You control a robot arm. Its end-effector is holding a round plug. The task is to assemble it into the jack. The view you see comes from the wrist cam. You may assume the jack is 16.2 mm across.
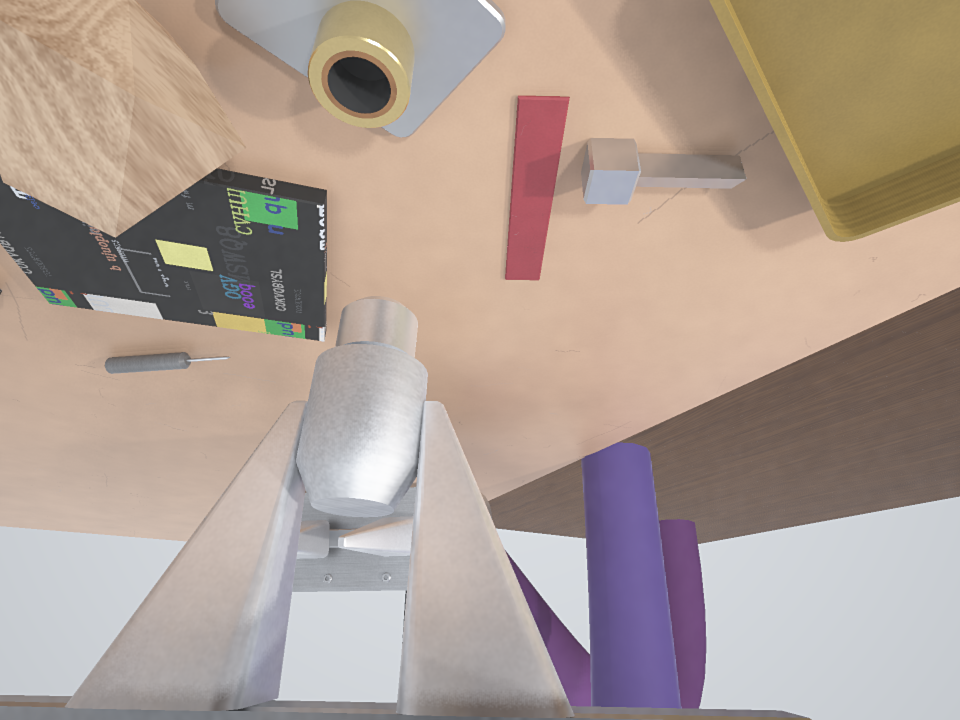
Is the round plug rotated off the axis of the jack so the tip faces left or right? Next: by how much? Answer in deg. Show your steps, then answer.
Tip at (381, 311)
30 mm back along its center line: (361, 451)
If it were straight, that would be at (363, 452)
The difference has a component of 2.1 px left
At about 5.72 px/mm, that's 2.1 / 5.72 = 0.4 mm
Its back end leans asin(0.4 / 30) = 1° that way, so its tip points right
Answer: right, 1°
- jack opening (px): (359, 86)
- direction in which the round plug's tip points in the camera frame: [0.03, -0.87, 0.48]
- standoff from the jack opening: 67.2 mm
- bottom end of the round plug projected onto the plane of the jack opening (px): (409, 96)
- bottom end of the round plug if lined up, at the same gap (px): (316, 303)
